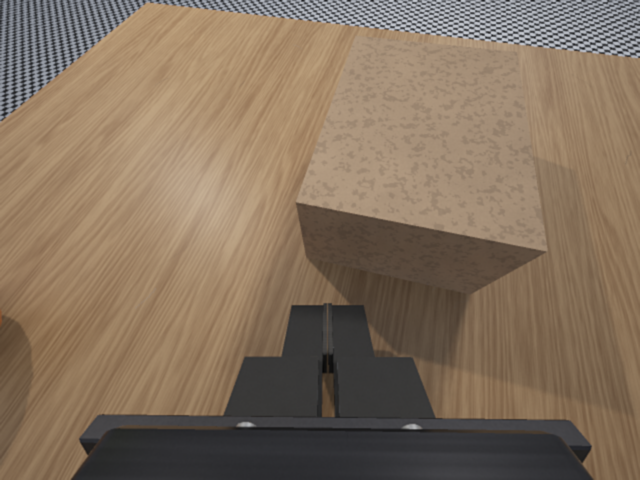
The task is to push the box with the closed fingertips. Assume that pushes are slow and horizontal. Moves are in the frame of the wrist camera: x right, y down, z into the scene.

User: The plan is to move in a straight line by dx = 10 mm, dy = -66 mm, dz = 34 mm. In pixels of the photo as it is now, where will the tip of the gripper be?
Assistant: [344, 176]

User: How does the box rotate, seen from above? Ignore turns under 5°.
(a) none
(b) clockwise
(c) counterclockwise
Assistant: b

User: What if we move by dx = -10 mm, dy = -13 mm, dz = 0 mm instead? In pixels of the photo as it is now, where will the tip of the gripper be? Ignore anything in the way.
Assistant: [305, 281]

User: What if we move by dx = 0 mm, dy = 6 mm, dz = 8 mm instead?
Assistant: [327, 319]

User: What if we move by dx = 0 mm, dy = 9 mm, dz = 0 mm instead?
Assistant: [327, 332]
